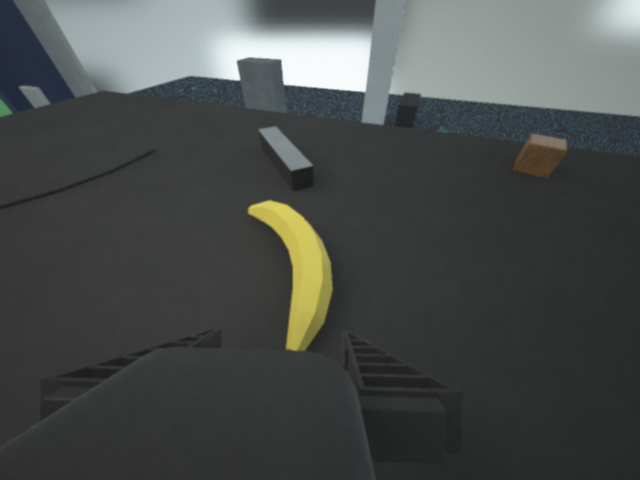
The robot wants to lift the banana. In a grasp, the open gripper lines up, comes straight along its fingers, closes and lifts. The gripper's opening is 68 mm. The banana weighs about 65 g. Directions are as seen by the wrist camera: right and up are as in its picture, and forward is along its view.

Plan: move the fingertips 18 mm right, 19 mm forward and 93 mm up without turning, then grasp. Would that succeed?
No.

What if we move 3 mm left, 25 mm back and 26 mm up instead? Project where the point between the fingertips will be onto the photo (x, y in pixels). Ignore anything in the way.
(266, 304)

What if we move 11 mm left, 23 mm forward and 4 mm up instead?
(270, 318)

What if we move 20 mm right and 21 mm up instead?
(316, 302)

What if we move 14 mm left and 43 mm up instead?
(256, 262)

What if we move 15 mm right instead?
(308, 338)
